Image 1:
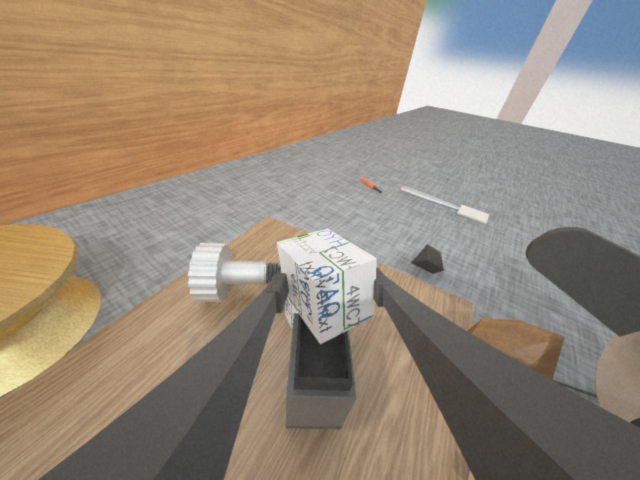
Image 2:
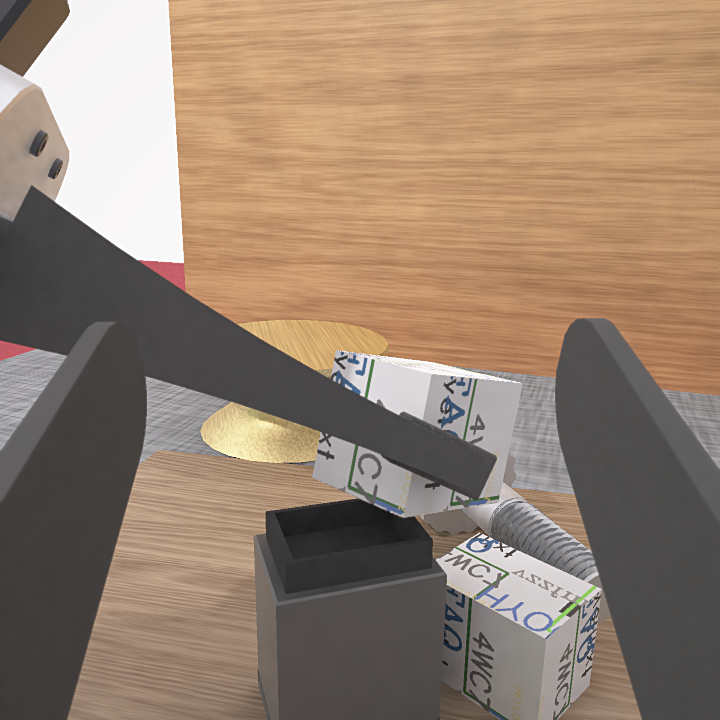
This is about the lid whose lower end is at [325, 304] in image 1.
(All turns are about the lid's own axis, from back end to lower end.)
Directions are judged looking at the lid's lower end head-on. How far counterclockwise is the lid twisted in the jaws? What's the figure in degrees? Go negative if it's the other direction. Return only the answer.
-28

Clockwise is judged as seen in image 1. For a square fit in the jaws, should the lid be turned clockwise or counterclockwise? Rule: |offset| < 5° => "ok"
Clockwise

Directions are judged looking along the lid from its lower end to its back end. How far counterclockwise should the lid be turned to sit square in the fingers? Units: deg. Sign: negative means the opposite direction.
28
